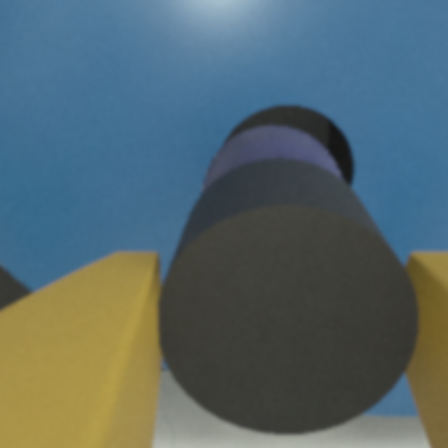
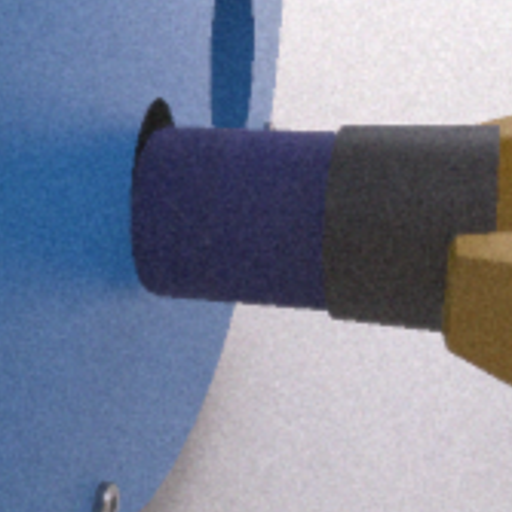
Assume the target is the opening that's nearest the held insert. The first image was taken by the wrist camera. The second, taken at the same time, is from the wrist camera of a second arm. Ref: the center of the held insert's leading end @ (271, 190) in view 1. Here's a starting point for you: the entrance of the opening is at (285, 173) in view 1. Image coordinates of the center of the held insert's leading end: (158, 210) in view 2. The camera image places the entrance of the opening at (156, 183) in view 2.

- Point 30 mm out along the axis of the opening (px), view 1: (305, 235)
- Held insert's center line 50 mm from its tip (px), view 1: (285, 320)
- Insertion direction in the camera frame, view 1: [0.00, -0.35, 0.94]
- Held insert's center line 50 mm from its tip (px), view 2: (482, 230)
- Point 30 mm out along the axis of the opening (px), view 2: (342, 195)
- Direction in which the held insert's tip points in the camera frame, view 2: [-0.95, -0.04, 0.30]
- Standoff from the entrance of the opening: 0.9 mm
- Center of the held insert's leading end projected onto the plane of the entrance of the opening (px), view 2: (153, 210)
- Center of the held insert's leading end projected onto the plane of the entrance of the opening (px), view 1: (270, 189)
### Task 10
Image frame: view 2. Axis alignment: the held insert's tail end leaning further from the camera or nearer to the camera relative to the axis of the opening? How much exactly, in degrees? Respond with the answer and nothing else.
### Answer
Nearer, 3°
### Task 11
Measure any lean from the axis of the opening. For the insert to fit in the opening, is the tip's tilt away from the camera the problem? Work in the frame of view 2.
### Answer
Yes
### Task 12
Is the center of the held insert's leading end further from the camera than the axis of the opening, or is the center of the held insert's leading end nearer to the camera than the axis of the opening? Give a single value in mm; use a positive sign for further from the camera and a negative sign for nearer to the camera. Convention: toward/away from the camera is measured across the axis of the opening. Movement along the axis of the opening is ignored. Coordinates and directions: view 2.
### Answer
-0.9
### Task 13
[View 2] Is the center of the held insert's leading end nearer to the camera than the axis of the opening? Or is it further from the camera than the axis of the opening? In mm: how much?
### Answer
Nearer, 0.9 mm
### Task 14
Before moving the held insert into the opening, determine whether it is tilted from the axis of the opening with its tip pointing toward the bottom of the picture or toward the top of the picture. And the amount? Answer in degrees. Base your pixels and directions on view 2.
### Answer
0°
